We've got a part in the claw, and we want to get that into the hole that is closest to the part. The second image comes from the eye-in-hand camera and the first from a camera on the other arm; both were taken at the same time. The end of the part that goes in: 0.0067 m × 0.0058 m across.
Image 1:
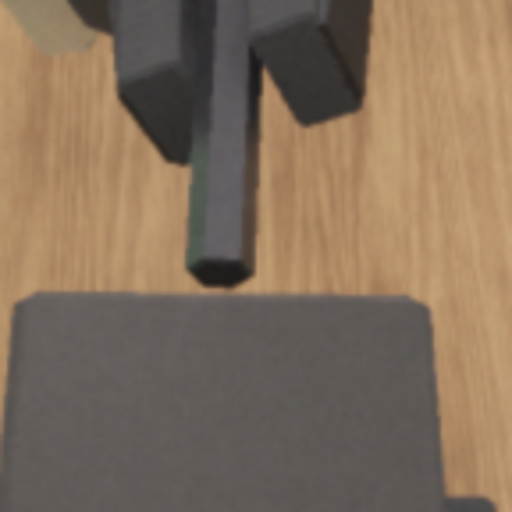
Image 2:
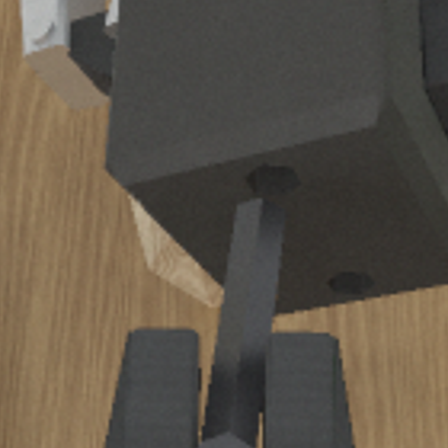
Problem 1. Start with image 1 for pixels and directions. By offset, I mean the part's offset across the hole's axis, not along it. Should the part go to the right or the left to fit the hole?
It should go to the left.
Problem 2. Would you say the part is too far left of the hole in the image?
No
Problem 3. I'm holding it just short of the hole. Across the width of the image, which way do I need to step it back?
To the left.
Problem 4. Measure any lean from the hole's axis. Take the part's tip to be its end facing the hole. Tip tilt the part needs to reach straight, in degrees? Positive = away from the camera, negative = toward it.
-9.1°
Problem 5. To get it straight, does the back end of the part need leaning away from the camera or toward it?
Away from the camera
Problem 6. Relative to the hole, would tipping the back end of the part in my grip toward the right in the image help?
No
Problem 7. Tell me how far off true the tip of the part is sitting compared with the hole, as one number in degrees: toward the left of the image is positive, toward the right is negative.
2.0°
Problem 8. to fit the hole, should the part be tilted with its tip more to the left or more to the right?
right
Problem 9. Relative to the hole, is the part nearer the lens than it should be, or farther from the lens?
Nearer
